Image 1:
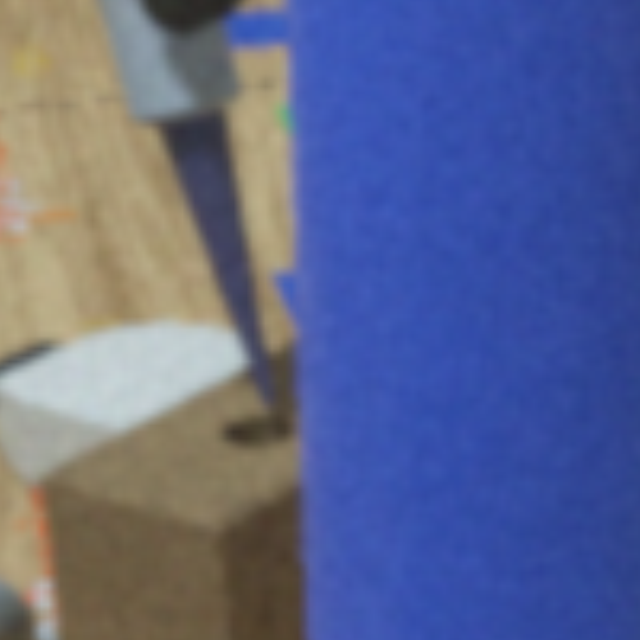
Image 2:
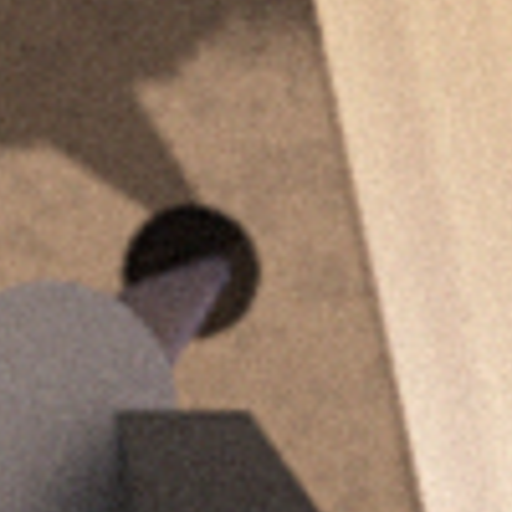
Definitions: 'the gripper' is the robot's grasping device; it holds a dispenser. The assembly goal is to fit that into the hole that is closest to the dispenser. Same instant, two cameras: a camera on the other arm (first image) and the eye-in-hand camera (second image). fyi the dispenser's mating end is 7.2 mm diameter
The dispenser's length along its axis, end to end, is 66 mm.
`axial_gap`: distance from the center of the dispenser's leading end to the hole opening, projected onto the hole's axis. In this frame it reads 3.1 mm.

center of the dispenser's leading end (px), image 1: [269, 404]
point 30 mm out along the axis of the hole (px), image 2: [219, 391]
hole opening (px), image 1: [258, 431]
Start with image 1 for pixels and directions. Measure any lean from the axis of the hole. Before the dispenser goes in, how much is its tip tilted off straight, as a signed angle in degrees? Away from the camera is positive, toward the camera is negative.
-12°
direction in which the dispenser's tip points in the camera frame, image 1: [0.23, 0.92, 0.31]
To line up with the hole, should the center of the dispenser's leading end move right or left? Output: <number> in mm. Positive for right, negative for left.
-1.3
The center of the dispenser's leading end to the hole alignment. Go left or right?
left
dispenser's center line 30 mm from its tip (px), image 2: [59, 399]
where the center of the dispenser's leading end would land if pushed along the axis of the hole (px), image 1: [271, 433]
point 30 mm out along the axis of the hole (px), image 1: [237, 143]
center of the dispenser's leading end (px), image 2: [215, 270]
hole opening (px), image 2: [190, 272]
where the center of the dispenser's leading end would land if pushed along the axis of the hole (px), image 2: [212, 260]
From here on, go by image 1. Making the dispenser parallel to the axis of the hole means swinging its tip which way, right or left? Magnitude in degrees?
left, 11°
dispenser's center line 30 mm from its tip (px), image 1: [188, 108]
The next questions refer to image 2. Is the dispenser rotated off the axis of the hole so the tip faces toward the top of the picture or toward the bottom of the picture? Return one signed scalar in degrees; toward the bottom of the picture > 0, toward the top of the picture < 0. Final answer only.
-1
